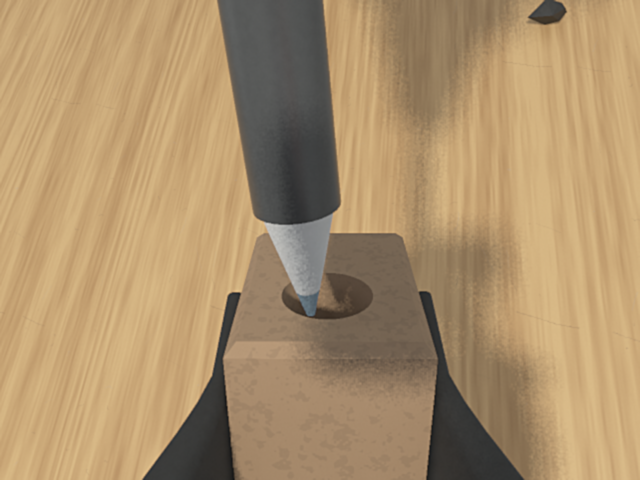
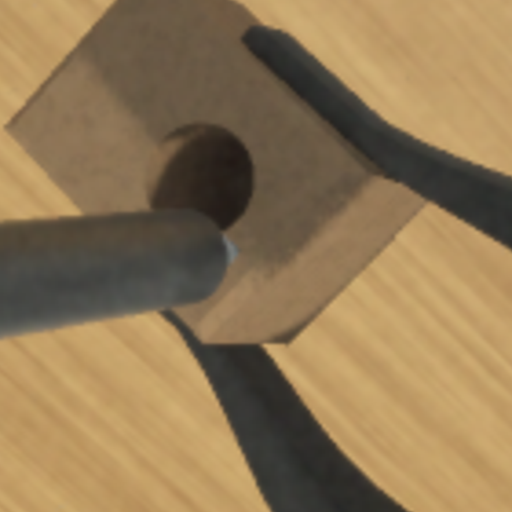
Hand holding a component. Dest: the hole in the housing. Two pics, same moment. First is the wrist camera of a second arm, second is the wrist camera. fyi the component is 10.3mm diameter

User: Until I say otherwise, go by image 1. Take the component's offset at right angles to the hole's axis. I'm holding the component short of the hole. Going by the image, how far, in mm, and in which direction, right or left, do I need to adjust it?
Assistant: 2.2 mm, right
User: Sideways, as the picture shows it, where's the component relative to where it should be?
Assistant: Too far left
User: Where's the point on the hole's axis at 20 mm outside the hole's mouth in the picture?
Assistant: x=327, y=160
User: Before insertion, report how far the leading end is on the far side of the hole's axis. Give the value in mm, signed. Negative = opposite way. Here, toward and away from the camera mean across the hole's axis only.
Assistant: -9.5
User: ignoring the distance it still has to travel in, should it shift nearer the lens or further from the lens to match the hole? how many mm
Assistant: further from the lens, 9.5 mm
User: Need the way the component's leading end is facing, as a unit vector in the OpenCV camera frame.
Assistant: [0.10, 0.89, 0.45]
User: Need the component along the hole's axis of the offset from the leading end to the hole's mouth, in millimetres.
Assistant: 2.7 mm
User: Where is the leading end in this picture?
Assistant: x=310, y=313
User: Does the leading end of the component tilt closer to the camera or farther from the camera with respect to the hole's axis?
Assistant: farther
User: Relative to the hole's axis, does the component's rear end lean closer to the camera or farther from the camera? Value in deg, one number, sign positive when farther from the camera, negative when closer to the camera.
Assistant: -2
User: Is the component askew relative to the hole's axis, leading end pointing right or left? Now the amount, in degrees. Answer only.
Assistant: right, 5 deg
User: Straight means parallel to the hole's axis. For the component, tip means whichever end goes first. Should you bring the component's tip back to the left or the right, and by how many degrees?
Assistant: The left, 5°
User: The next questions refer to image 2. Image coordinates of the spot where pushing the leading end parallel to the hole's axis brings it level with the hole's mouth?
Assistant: x=242, y=251
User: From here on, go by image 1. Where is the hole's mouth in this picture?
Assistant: x=327, y=294
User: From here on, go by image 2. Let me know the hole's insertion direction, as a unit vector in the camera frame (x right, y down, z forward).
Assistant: [0.47, 0.03, 0.88]
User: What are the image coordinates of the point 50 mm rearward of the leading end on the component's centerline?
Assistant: x=30, y=276
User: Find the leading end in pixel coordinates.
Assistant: x=234, y=250
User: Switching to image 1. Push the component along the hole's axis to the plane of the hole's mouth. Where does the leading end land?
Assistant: x=311, y=331
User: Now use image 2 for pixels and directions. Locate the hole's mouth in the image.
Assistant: x=198, y=180
